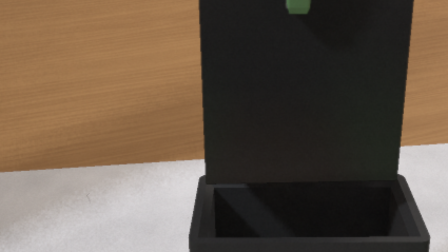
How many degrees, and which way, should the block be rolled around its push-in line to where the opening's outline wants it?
2° clockwise.

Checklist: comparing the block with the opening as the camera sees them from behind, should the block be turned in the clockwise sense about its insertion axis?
Yes

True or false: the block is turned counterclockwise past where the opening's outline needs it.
True

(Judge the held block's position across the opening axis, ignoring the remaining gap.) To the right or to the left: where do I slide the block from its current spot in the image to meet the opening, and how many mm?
To the right, 2.3 mm

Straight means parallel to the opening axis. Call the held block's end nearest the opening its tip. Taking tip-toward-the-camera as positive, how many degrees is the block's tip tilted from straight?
-3 degrees

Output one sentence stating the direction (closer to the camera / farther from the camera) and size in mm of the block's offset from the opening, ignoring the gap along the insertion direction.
The block is 7.2 mm farther from the camera.

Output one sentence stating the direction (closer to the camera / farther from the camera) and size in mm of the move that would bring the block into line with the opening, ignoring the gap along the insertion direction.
Move it 7.2 mm closer to the camera.

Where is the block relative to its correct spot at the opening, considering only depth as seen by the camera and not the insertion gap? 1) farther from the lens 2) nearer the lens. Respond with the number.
1
